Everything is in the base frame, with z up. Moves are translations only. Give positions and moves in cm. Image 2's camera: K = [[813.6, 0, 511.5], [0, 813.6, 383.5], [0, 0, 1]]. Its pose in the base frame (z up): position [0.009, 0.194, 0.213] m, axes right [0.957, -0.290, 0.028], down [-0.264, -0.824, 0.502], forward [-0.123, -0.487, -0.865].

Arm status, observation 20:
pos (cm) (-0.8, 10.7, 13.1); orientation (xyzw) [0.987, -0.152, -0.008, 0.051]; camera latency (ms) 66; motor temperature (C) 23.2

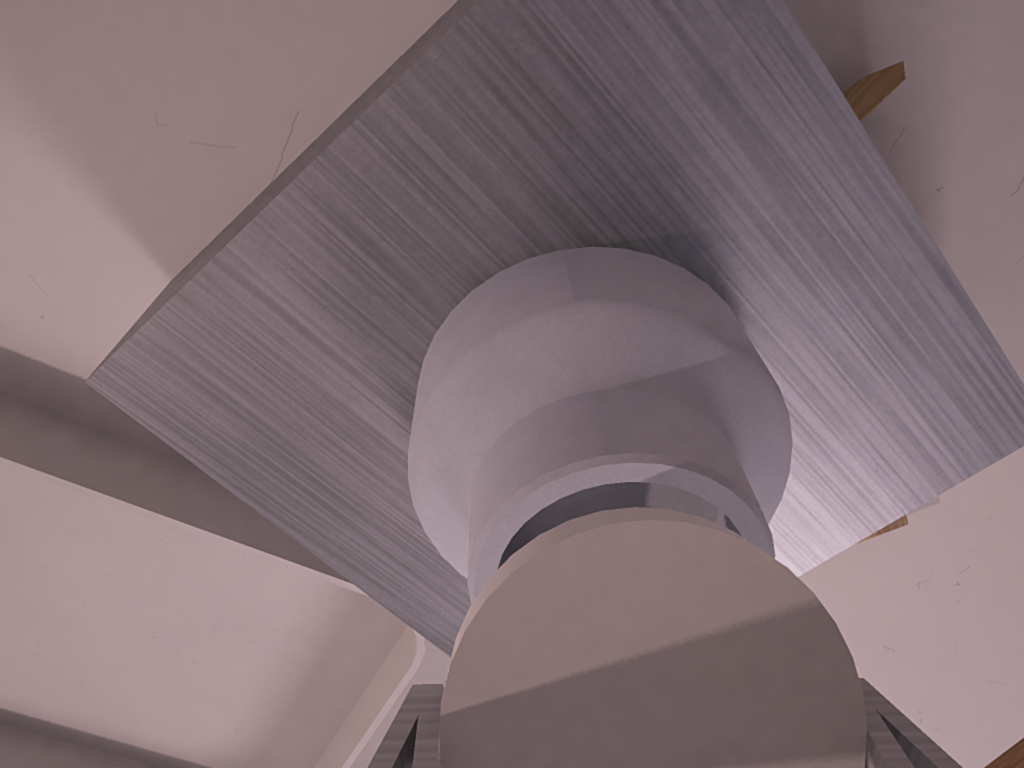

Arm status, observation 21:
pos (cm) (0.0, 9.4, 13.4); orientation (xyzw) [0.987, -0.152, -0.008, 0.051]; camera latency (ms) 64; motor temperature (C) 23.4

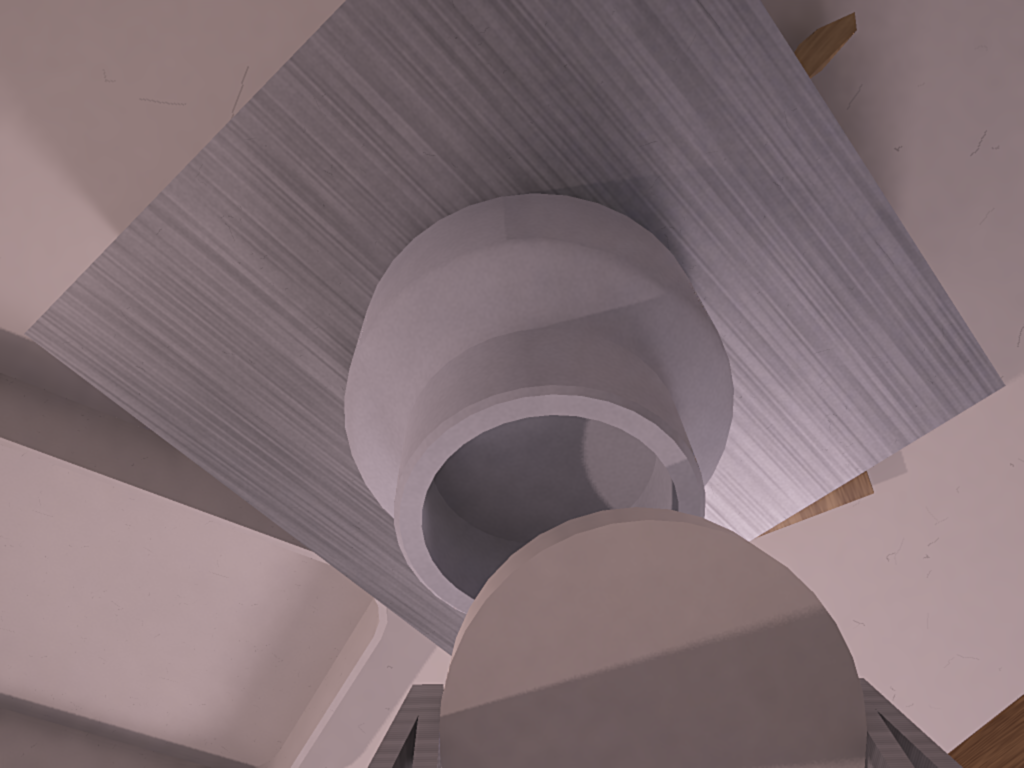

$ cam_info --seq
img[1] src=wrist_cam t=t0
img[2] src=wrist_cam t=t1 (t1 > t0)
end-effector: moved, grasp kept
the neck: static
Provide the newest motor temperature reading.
23.4 C

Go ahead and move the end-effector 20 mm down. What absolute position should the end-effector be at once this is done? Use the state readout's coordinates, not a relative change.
(0.0, 9.4, 11.4)
